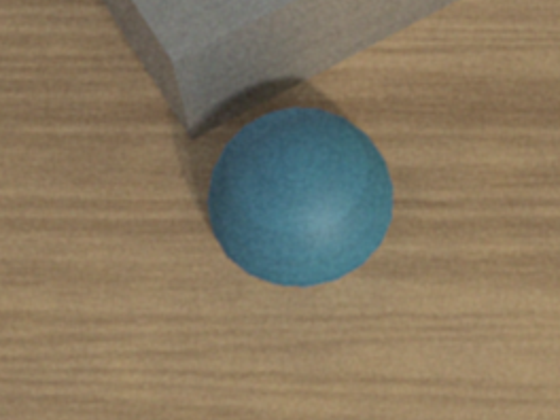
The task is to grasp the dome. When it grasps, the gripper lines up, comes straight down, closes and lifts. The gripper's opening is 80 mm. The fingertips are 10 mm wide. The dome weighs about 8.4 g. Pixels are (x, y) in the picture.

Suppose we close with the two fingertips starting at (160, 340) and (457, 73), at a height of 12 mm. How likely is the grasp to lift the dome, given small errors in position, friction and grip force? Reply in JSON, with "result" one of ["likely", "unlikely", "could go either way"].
{"result": "could go either way"}
